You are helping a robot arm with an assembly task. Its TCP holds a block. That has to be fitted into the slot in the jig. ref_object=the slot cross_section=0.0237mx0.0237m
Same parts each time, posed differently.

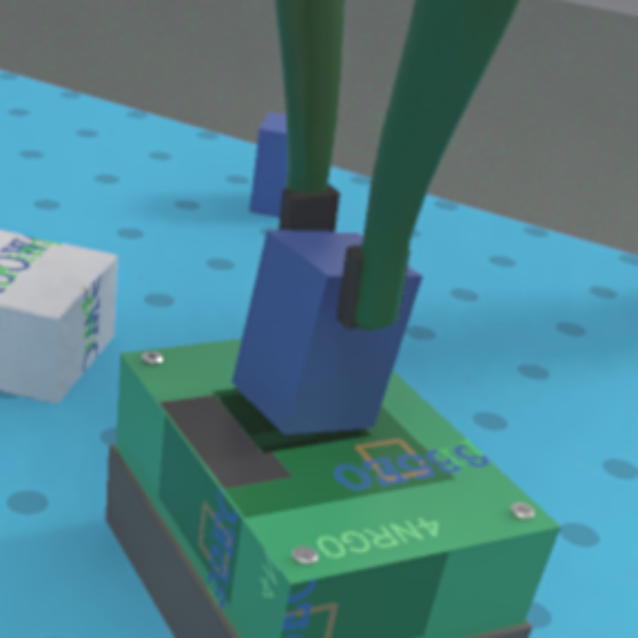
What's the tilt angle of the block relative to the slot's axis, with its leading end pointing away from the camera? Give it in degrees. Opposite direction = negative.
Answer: -5
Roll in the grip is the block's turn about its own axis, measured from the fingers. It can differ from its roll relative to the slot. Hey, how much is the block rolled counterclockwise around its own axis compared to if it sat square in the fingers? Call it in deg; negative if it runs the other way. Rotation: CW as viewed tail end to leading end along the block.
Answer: 6
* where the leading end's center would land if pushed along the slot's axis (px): (300, 412)

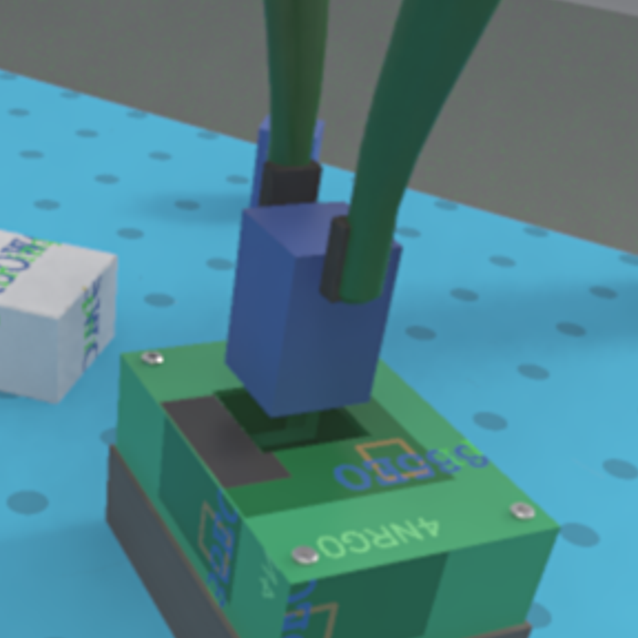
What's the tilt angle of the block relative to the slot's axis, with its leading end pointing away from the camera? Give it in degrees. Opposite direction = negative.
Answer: 0
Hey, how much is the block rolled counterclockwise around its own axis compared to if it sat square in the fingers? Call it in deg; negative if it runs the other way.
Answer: 0
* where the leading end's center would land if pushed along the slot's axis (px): (290, 413)

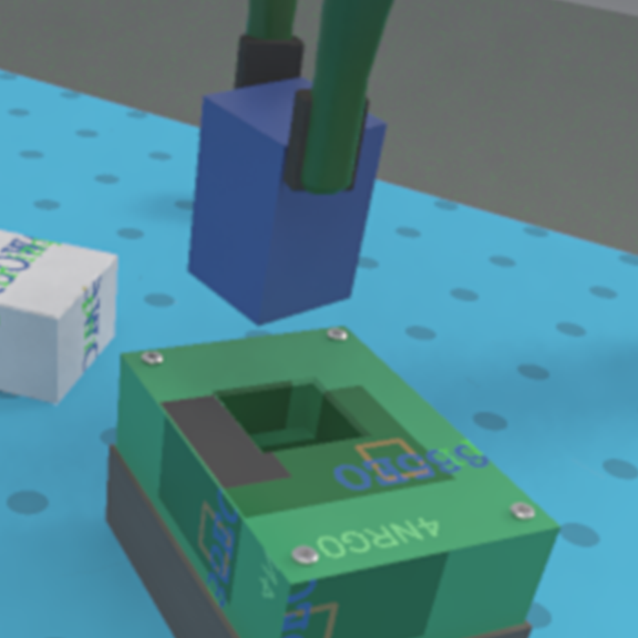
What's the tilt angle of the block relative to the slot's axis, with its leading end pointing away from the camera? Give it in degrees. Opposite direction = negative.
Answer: 4
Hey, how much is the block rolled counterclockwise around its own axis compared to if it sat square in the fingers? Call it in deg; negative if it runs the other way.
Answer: 22
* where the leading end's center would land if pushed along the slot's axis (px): (249, 418)

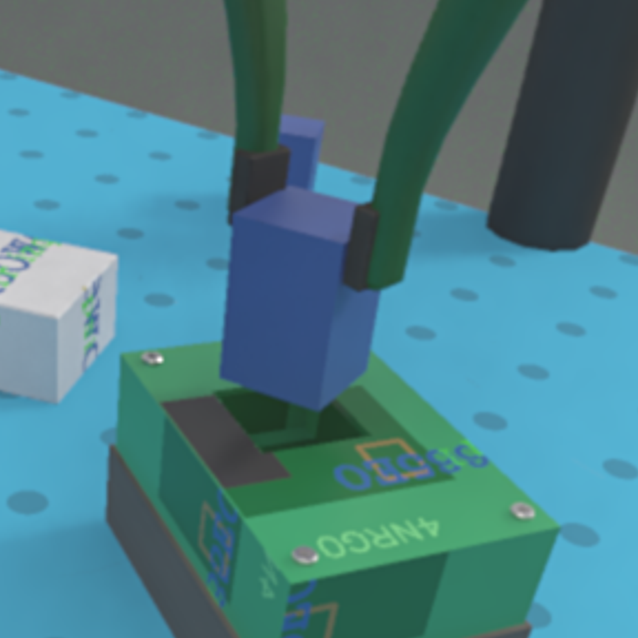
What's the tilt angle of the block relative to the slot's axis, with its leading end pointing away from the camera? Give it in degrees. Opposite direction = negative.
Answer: -2
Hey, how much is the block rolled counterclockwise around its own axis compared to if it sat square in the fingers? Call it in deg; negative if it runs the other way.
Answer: 17
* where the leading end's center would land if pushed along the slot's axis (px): (286, 417)

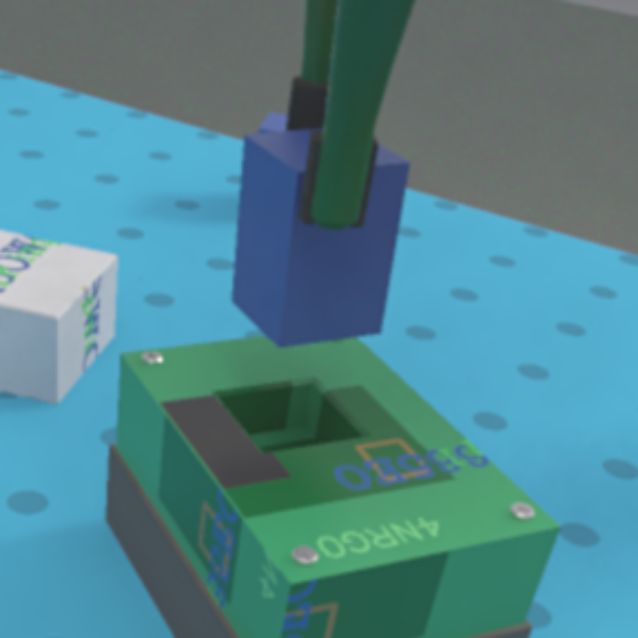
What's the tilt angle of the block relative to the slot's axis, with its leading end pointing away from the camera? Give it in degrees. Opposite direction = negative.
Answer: -1
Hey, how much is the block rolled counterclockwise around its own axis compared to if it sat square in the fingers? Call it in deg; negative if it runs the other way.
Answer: 20
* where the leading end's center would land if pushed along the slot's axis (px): (289, 407)

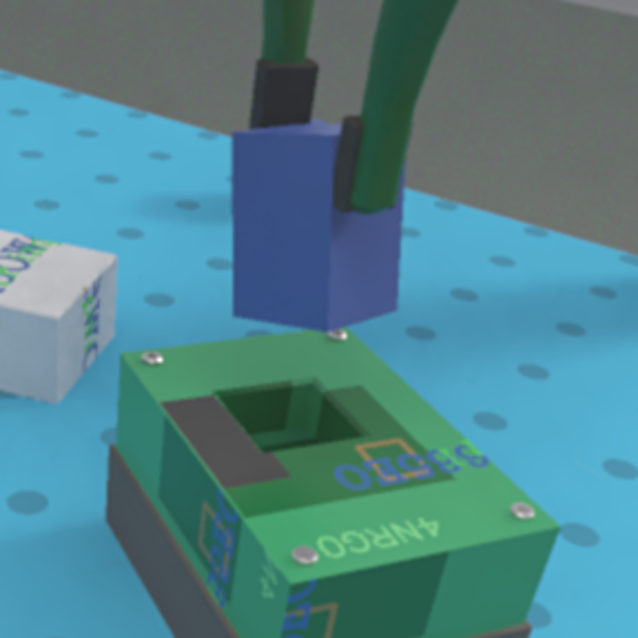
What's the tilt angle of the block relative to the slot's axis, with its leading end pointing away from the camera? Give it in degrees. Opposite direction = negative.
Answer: -13
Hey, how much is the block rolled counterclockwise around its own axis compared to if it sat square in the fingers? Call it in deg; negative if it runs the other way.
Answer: 24
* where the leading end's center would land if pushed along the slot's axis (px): (295, 427)

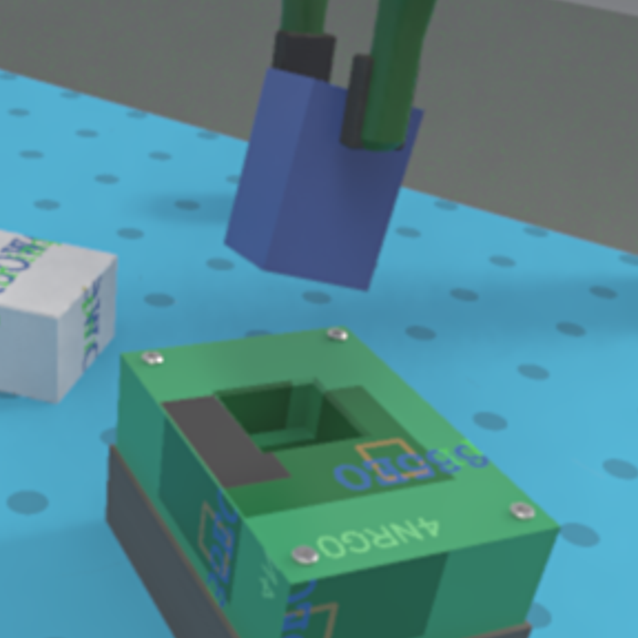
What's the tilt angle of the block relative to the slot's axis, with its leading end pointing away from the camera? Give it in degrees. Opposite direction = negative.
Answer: -15
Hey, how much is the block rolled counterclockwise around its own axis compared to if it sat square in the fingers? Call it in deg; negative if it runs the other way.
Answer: -7
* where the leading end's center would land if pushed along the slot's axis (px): (273, 401)

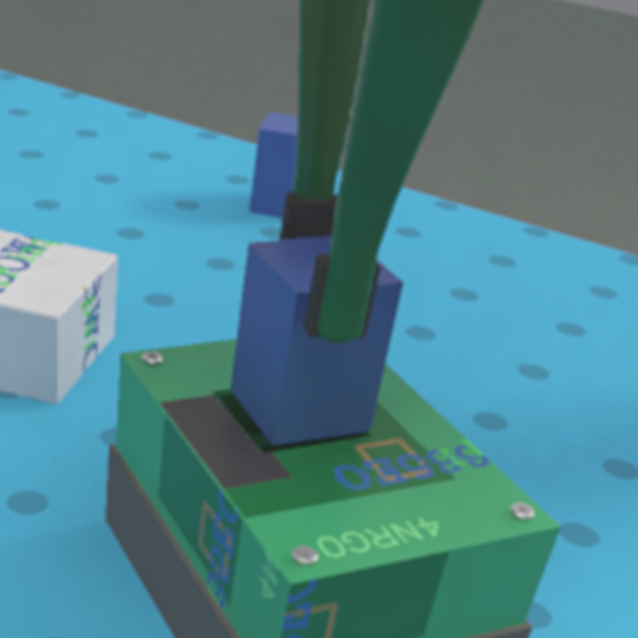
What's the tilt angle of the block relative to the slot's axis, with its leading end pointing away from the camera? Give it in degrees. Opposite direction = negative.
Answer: 0
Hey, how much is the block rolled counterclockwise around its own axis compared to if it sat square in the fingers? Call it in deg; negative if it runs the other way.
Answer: 15
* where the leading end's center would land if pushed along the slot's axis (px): (298, 410)
